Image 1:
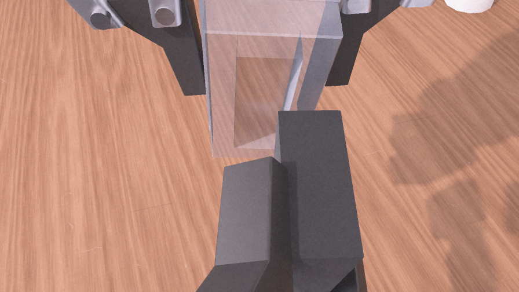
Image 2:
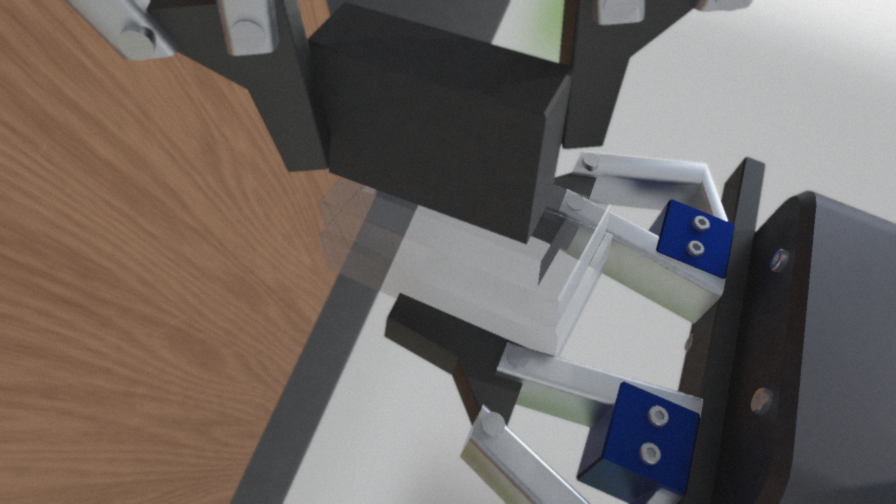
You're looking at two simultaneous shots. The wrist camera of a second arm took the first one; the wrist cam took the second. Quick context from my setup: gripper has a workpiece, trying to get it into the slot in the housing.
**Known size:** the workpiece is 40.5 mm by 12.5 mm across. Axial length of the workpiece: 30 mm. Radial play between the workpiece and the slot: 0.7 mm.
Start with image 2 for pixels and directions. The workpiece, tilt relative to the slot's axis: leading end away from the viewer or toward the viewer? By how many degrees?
away, 1.5°
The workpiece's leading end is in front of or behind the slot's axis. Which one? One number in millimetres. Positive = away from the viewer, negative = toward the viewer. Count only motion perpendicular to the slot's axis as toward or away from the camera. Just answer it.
-7.4
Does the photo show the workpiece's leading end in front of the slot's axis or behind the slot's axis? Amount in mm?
in front, 7.4 mm
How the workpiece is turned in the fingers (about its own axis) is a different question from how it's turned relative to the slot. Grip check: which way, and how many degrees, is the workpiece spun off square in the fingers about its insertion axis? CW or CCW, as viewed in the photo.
CW 29.0°
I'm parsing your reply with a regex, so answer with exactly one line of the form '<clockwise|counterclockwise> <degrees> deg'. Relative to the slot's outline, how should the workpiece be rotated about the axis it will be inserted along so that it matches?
clockwise 3.6 deg
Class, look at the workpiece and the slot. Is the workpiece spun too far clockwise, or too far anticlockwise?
anticlockwise
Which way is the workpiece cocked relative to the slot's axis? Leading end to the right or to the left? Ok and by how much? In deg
left, 2.1°
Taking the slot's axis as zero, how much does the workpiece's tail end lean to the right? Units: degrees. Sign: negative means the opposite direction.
2.1
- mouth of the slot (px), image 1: (262, 111)
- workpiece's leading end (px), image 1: (298, 157)
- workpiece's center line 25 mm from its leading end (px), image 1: (307, 260)
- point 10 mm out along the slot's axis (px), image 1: (263, 146)
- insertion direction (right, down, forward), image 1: [-0.02, -0.89, 0.46]
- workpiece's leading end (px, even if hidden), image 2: (438, 186)
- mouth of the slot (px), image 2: (463, 202)
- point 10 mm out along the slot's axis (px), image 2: (462, 167)
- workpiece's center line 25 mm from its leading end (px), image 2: (437, 78)
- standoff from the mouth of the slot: 12.7 mm
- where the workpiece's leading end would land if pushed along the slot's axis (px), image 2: (441, 229)
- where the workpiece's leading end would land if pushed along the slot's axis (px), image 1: (295, 113)
